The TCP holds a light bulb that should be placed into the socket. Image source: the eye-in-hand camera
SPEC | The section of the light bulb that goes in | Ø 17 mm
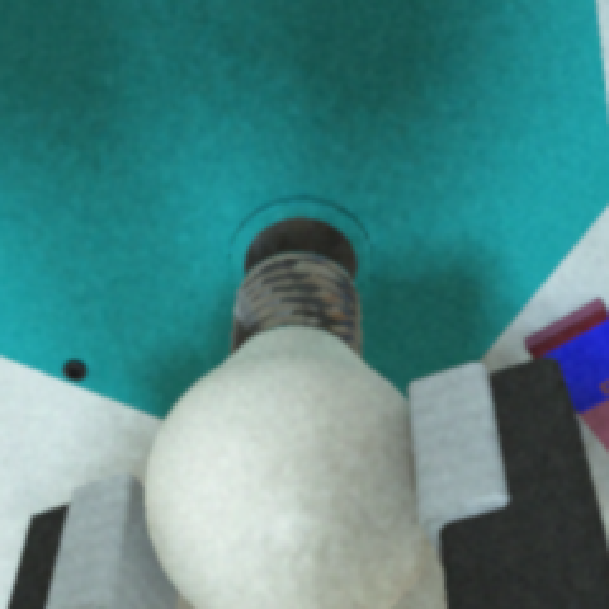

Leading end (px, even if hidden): [297, 301]
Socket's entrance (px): [300, 267]
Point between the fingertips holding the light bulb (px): [287, 469]
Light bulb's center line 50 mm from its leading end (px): [289, 585]
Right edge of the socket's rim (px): [357, 268]
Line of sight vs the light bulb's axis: 35°
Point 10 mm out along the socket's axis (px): [299, 303]
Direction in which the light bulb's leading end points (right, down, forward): [0.05, -0.71, 0.70]
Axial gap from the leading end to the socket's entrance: 28 mm
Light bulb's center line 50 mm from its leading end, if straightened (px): [289, 585]
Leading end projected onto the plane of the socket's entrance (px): [300, 193]
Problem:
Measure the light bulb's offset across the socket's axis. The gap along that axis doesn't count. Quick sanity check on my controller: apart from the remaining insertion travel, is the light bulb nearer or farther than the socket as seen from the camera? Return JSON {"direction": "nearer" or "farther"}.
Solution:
{"direction": "nearer"}
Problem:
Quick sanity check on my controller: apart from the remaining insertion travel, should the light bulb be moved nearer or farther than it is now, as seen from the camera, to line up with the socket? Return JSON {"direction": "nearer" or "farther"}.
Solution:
{"direction": "farther"}
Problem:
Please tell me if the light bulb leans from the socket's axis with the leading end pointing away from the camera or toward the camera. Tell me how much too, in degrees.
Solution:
0°
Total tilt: 0°
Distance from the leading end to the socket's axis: 13 mm
